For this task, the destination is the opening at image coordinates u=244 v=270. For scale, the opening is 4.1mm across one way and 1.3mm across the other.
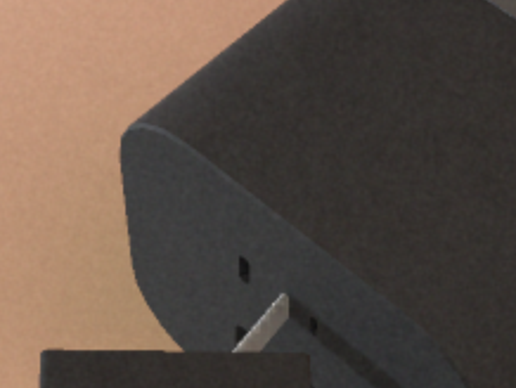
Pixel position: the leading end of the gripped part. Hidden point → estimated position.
[285, 305]

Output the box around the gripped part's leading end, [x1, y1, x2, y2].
[281, 291, 289, 318]

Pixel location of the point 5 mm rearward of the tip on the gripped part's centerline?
[253, 342]

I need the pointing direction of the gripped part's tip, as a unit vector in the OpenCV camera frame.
[0.60, -0.72, 0.33]

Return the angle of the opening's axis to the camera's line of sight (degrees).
66 degrees

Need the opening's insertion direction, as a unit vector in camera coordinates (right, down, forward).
[0.71, -0.65, 0.27]

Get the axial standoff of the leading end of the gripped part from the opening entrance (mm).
0.2 mm

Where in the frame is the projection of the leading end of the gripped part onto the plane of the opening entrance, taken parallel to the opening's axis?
[287, 303]

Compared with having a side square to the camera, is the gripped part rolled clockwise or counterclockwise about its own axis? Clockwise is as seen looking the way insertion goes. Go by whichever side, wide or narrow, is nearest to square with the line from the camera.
Counterclockwise

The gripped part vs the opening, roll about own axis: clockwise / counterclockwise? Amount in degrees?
Hard to tell from this view: probably between 17 degrees clockwise and 12 degrees counterclockwise. A closer look or another angle would help.

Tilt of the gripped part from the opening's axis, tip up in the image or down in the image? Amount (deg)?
Up, 7 degrees

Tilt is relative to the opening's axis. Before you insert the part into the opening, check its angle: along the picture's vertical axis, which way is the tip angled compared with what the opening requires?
Up

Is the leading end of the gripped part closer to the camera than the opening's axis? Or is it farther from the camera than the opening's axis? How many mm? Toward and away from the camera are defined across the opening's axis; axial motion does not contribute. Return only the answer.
Closer, 2.4 mm

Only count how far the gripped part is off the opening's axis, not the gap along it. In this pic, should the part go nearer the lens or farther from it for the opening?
Farther
